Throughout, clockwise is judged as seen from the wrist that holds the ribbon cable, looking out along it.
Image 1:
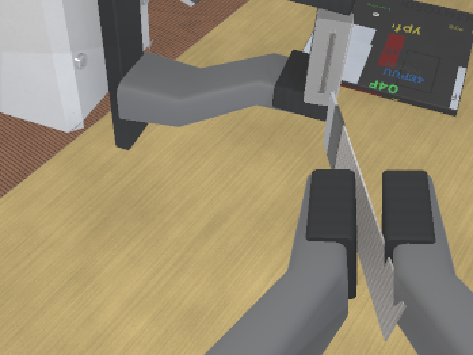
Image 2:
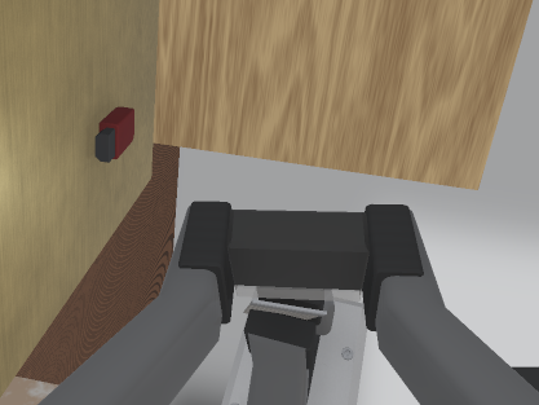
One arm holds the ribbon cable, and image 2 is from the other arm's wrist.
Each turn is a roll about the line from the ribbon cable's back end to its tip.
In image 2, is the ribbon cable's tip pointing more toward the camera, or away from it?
toward
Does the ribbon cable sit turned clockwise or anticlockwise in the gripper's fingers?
clockwise
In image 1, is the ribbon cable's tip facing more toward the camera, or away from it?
away
